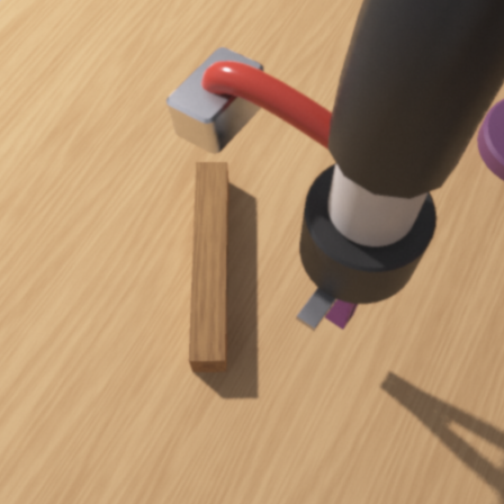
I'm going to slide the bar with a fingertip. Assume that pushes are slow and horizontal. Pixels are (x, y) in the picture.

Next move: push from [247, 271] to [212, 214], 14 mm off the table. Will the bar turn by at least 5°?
Yes.
